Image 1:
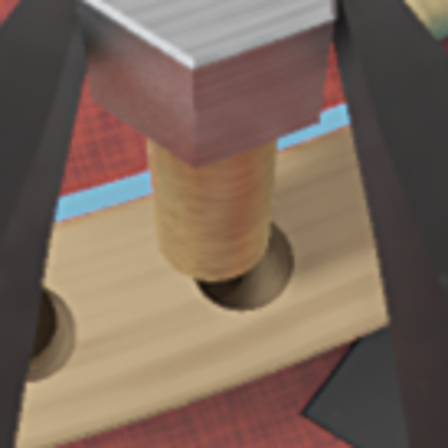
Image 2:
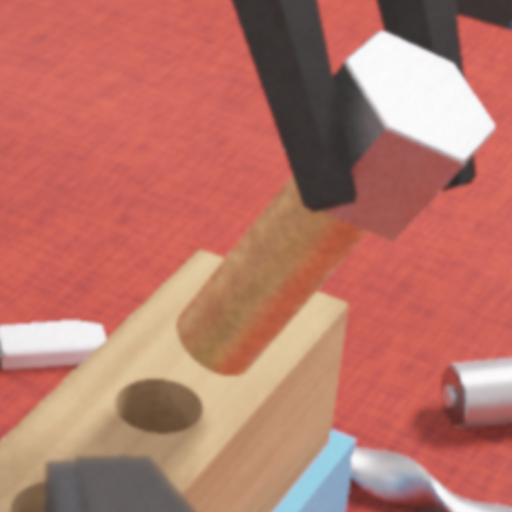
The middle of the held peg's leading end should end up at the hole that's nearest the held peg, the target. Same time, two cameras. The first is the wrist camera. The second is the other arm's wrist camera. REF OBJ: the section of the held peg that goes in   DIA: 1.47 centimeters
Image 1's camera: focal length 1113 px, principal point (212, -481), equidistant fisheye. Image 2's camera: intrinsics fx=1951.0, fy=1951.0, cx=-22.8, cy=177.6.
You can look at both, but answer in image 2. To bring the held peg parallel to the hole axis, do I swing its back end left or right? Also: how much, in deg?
25.7° left
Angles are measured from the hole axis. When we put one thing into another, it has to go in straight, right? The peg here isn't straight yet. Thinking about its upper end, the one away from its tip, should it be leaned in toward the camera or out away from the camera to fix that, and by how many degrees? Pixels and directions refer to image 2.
Out away from the camera, 9.1 degrees.
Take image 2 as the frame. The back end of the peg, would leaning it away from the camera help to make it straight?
Yes
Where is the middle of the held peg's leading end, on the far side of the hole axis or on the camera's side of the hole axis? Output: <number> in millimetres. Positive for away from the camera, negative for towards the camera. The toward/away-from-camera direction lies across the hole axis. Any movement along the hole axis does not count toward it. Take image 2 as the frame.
2.1
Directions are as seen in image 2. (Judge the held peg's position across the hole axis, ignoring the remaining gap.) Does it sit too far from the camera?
Yes.
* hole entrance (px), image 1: (242, 262)
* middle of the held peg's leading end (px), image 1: (212, 231)
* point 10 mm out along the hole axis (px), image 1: (262, 262)
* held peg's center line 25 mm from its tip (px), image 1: (212, 142)
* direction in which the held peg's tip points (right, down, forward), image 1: [0.00, 0.88, 0.48]
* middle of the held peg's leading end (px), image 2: (214, 340)
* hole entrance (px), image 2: (158, 405)
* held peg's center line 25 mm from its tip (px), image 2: (293, 246)
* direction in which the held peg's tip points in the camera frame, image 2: [-0.42, 0.65, 0.64]
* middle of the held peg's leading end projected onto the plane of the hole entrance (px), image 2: (209, 402)
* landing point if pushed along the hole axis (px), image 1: (190, 233)
